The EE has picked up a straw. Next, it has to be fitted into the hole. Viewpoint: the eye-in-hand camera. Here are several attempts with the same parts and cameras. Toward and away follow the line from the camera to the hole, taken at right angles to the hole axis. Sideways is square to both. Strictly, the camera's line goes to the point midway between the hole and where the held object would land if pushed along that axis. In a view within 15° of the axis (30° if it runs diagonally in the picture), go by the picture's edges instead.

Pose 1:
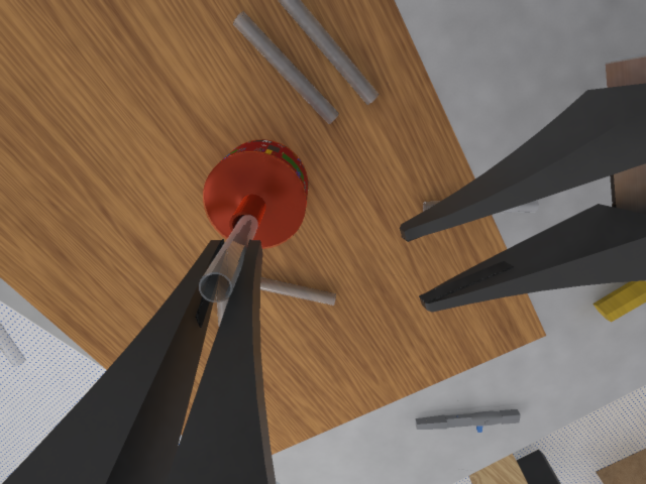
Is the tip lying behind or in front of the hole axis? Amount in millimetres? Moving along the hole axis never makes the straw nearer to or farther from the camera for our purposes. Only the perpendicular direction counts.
in front, 3.4 mm
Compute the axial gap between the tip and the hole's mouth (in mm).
3.4 mm

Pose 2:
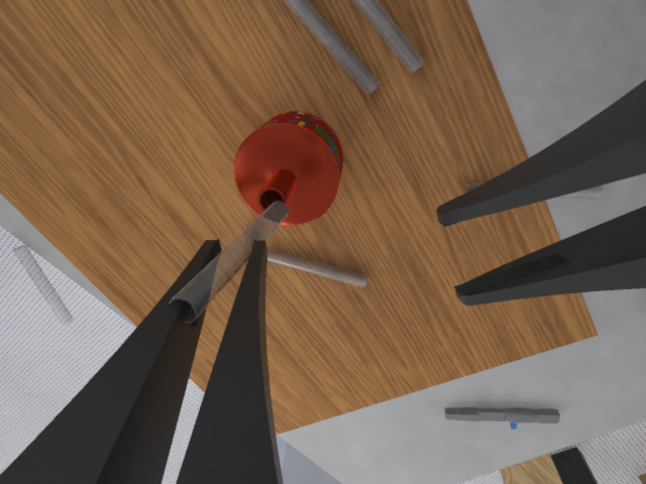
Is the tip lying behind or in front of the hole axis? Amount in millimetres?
behind, 1.4 mm
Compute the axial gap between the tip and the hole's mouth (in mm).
1.5 mm

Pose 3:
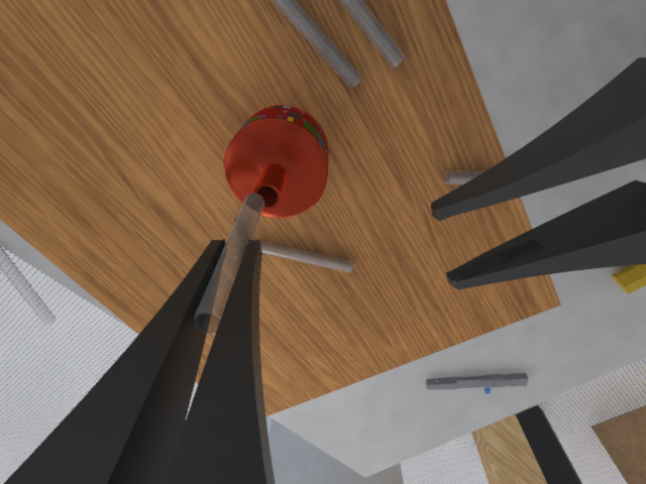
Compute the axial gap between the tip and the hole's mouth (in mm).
8.2 mm

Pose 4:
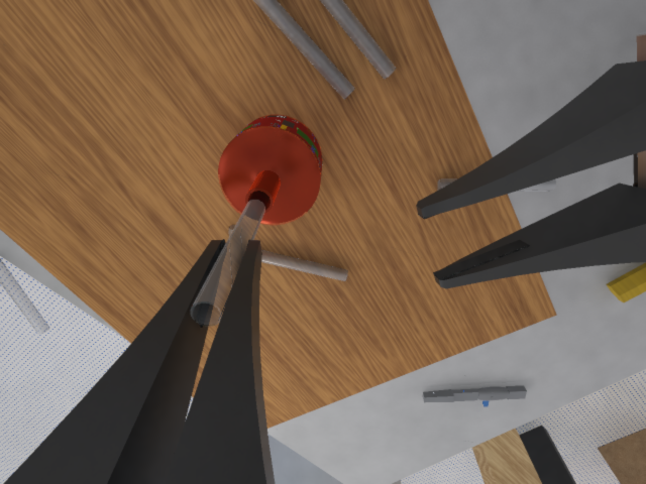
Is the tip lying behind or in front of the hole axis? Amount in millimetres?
0.0 mm
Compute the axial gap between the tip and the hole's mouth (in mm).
9.9 mm

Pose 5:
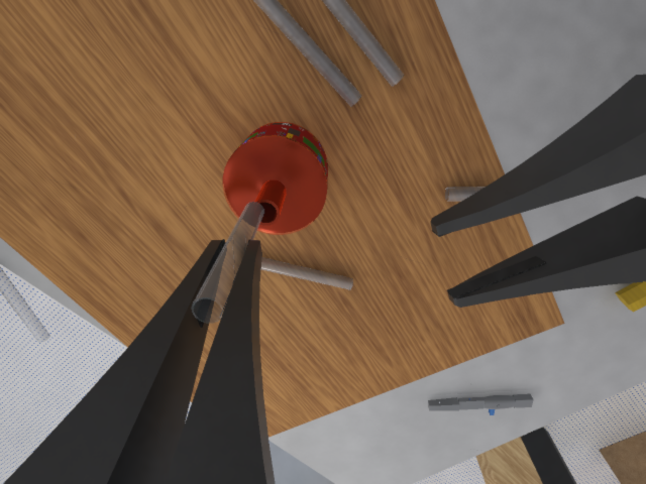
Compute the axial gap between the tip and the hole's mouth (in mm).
2.8 mm

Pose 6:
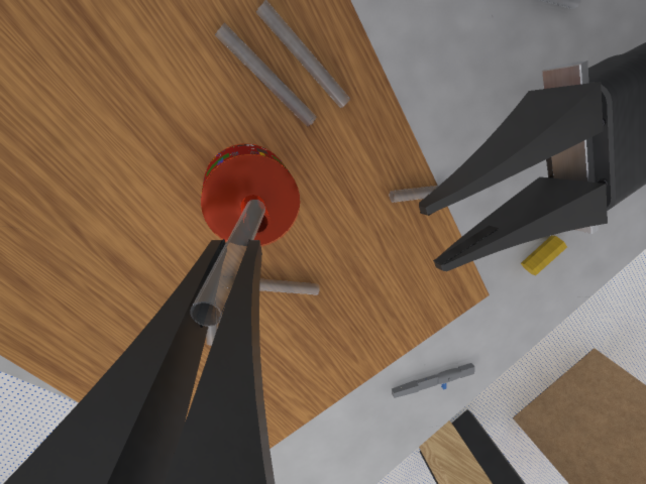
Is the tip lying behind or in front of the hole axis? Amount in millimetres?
in front, 14.5 mm
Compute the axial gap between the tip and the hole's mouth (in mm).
16.2 mm

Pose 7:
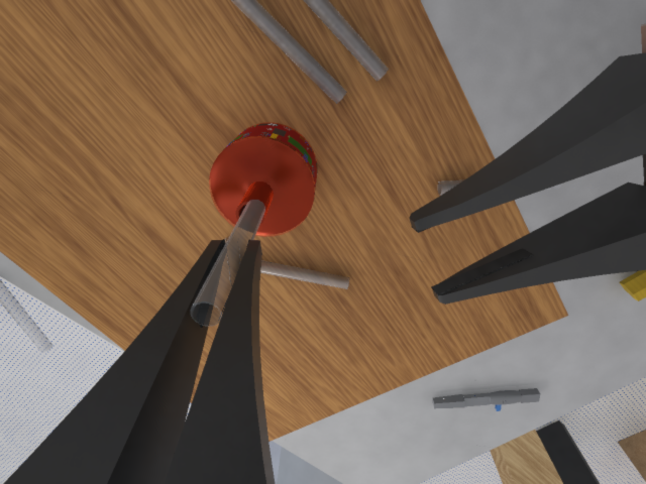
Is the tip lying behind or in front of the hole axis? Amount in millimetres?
in front, 4.9 mm
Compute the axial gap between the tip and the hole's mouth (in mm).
0.2 mm

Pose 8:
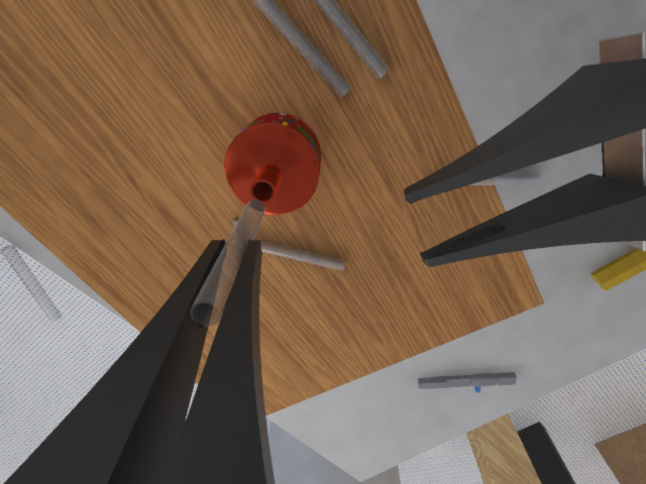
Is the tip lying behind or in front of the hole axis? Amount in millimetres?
in front, 2.1 mm
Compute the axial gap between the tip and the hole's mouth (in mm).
28.6 mm
